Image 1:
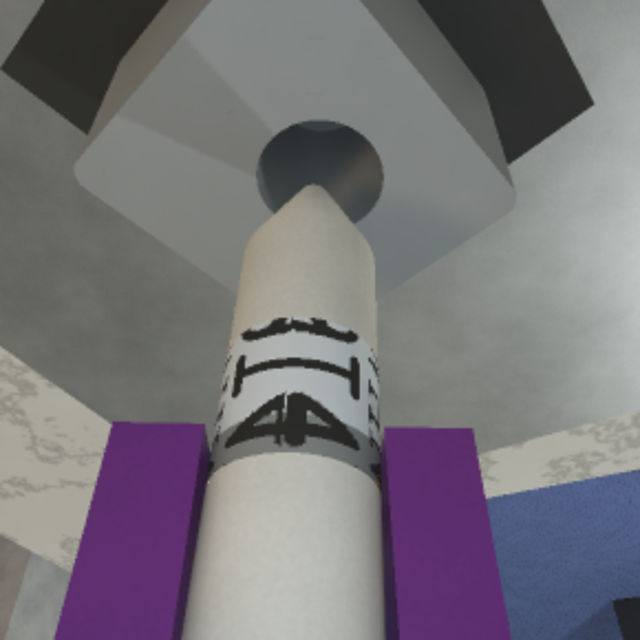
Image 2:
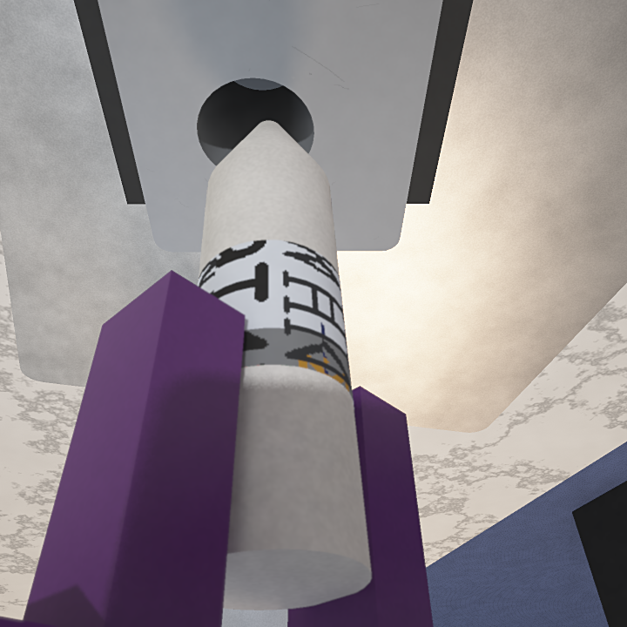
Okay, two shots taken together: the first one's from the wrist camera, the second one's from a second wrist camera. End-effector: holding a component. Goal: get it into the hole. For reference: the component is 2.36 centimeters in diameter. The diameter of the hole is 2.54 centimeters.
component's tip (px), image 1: (313, 197)
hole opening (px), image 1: (320, 180)
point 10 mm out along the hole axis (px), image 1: (319, 210)
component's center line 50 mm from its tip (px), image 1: (301, 391)
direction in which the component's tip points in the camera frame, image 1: [0.01, -0.78, 0.62]
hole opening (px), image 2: (255, 133)
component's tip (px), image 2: (268, 132)
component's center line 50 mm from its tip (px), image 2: (269, 310)
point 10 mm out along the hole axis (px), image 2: (254, 160)
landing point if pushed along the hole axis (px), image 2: (269, 128)
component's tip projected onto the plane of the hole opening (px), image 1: (314, 192)
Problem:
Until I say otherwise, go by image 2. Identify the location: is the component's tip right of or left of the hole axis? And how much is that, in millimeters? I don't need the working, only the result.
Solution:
right, 2.8 mm
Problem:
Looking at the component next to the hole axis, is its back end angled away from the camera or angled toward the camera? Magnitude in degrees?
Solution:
away, 1.0°
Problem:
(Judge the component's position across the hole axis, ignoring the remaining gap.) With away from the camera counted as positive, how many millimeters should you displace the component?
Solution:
1.4 mm
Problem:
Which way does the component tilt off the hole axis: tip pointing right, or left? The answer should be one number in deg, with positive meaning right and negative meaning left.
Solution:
-1.1
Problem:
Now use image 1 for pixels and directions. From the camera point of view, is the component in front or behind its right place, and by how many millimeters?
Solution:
Behind, 2.9 mm
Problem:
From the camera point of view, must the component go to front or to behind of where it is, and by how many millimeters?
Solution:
To front, 2.9 mm
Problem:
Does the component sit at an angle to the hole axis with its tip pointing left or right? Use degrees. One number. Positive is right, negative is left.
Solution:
1.4
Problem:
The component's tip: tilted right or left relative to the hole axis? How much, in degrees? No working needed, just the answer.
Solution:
right, 1.4°
